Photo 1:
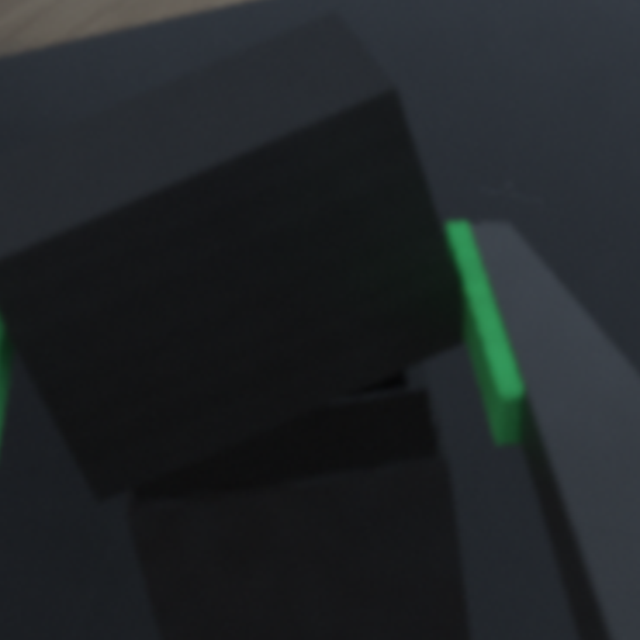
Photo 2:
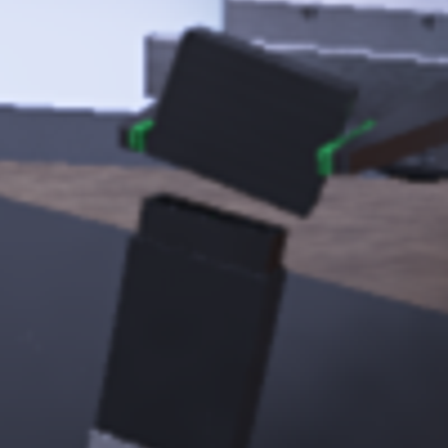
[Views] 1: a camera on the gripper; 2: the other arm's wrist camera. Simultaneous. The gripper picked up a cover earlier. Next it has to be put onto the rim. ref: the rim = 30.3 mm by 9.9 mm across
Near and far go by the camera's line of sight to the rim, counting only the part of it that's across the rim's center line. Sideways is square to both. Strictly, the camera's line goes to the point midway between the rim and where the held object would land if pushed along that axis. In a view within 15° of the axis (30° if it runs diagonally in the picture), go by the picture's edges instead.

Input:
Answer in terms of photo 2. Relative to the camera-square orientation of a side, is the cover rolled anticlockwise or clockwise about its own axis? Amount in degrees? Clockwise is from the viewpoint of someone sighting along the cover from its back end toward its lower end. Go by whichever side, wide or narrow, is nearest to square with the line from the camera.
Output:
clockwise, 7.7 degrees

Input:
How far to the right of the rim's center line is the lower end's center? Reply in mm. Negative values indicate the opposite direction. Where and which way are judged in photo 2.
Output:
2.1

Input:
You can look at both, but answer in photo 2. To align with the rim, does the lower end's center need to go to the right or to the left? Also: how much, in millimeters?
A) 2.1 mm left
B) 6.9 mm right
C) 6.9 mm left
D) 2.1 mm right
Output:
A

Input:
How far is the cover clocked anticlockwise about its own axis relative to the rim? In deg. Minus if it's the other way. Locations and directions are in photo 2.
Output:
11.5

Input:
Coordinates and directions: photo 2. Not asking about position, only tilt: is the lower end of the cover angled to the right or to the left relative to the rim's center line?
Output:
left

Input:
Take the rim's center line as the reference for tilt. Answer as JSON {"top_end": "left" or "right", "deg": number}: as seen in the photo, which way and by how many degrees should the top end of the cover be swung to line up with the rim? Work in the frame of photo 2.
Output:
{"top_end": "left", "deg": 10.0}

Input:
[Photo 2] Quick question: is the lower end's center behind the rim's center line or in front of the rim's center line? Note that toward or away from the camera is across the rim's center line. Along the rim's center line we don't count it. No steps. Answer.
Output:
behind

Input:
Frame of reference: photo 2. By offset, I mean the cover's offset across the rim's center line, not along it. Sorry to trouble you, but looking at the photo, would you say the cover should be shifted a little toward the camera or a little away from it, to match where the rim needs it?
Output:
toward

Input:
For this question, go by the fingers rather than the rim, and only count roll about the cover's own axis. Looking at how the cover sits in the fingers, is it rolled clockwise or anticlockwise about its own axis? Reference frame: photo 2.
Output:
anticlockwise
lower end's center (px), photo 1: x=265, y=371
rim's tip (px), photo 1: x=269, y=384
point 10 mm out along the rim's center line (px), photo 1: x=252, y=299
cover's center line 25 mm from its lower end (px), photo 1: x=174, y=156
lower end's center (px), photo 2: x=231, y=180
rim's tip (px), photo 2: x=215, y=212
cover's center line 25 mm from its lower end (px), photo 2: x=270, y=68
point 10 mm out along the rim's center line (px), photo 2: x=223, y=166
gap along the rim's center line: 5.9 mm
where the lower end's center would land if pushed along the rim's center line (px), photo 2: x=226, y=207
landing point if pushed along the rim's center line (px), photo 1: x=275, y=421
